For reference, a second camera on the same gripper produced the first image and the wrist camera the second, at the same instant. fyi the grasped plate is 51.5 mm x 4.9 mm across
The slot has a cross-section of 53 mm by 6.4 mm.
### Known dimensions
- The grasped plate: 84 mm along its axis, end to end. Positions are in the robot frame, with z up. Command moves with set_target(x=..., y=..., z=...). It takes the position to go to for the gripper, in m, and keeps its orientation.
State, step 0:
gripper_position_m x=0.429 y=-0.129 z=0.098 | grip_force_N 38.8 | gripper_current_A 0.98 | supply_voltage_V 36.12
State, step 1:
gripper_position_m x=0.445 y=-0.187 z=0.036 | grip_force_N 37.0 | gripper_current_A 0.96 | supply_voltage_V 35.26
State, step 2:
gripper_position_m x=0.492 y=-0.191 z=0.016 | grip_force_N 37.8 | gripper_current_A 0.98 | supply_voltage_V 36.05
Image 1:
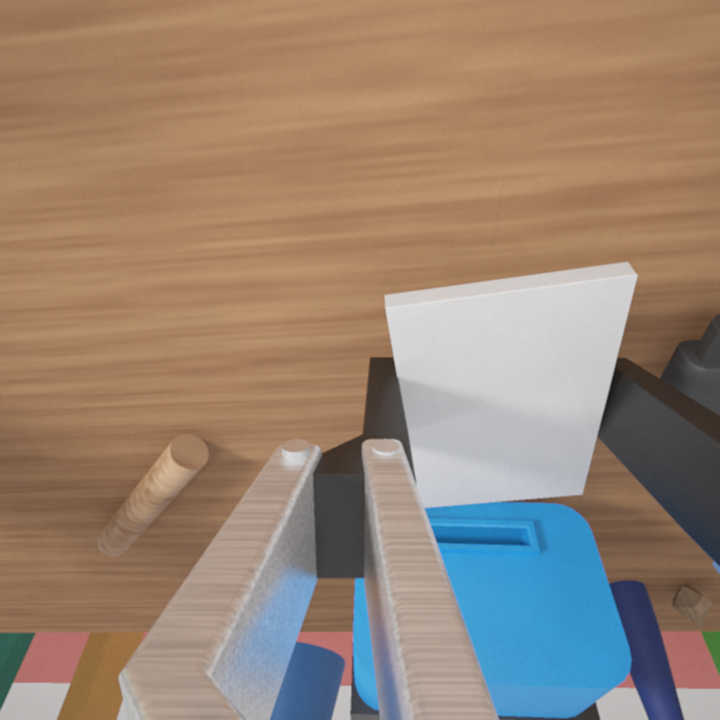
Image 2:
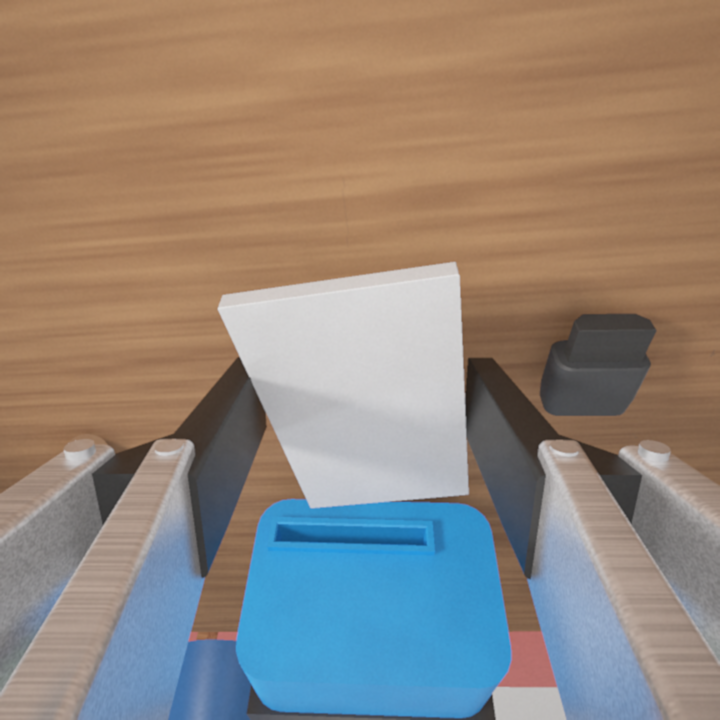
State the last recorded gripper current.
0.98 A
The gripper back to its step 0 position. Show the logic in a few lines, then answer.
Now at x=0.492 y=-0.191 z=0.016
Move by x=-0.063 y=0.062 z=0.082
x: 0.492 - 0.063 = 0.429
y: -0.191 + 0.062 = -0.129
z: 0.016 + 0.082 = 0.098
Final answer: set_target(x=0.429, y=-0.129, z=0.098)
